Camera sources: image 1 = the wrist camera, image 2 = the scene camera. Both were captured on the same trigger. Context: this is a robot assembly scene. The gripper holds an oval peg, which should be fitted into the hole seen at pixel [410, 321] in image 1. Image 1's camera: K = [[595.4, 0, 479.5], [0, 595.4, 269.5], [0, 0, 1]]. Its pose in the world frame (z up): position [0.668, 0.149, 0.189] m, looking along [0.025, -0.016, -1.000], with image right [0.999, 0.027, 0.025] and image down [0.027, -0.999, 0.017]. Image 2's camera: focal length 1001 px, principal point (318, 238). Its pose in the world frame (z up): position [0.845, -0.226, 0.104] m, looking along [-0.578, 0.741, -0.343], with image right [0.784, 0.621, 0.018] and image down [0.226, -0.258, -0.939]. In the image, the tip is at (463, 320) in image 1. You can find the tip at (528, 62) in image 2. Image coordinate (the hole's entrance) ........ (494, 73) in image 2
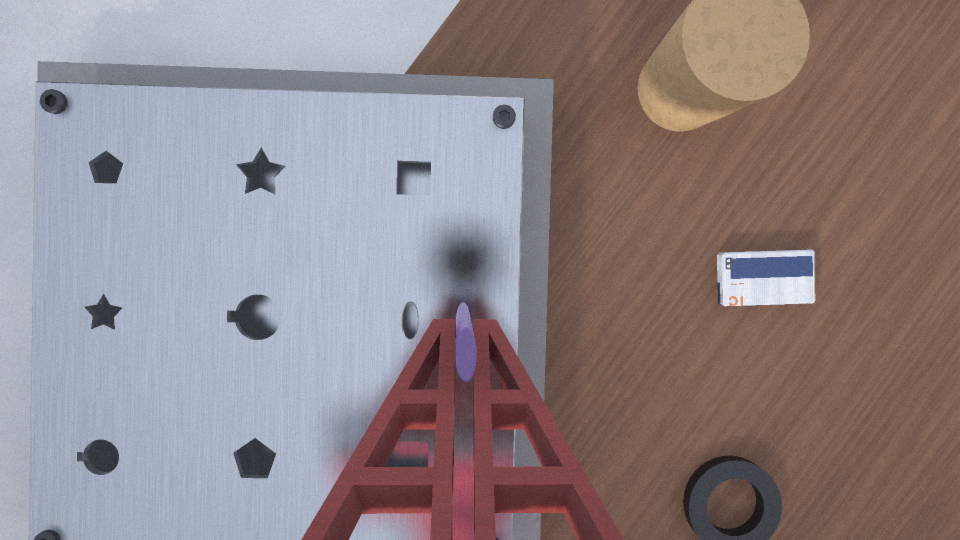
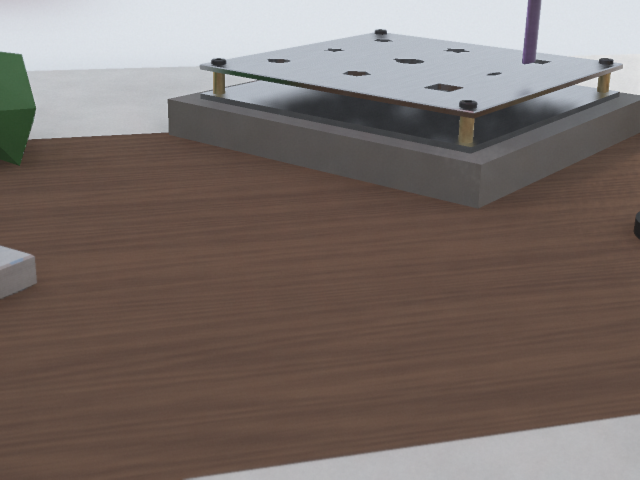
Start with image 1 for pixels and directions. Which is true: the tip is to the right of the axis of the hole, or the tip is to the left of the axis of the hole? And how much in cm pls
1.42 cm right
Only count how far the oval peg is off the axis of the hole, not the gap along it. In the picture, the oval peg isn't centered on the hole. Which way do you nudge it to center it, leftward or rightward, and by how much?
Leftward, 14.2 mm
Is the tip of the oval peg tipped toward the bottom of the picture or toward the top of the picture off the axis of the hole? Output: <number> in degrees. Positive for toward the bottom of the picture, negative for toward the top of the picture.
-1
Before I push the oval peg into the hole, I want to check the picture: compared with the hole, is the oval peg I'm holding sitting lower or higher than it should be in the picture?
higher
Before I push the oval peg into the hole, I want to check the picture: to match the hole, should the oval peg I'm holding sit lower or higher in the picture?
lower
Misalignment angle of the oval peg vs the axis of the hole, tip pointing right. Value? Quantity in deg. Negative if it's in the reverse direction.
-1
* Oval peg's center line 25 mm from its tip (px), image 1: (464, 333)
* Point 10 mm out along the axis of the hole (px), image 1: (406, 325)
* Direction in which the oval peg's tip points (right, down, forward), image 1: [-0.04, -0.03, 1.00]
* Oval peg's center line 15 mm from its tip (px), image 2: (532, 23)
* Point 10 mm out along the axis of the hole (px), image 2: (496, 48)
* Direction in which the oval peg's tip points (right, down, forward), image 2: [-0.02, 0.93, 0.36]
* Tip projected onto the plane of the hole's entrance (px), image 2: (527, 78)
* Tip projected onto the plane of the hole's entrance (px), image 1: (463, 318)
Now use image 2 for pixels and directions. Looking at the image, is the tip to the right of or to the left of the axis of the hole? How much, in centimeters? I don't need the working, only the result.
1.31 cm right
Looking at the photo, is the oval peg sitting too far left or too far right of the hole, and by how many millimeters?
Too far right, 13.1 mm
